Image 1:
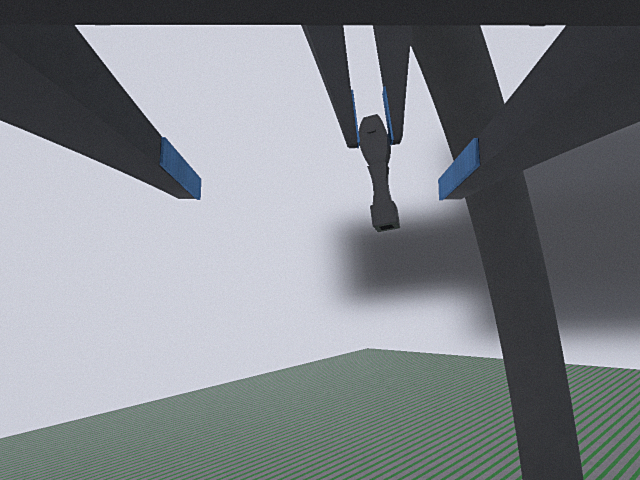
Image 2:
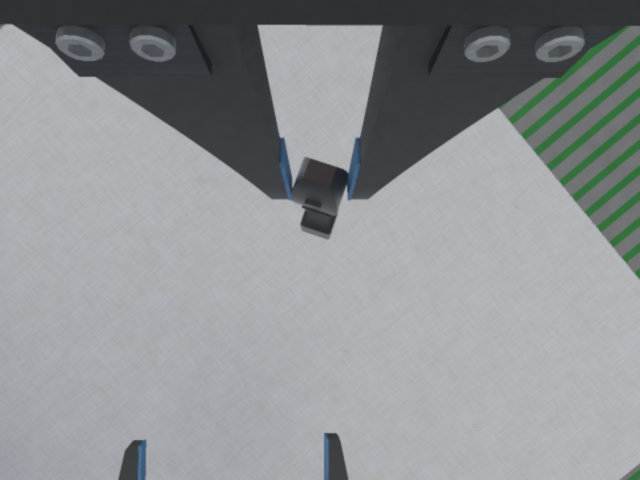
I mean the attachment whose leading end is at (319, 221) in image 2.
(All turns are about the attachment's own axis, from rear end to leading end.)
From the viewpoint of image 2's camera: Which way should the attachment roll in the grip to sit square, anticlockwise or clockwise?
anticlockwise
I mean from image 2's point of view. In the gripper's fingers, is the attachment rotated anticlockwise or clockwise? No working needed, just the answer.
clockwise
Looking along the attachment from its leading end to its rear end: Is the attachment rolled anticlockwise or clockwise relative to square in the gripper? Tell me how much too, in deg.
anticlockwise, 18.6 degrees
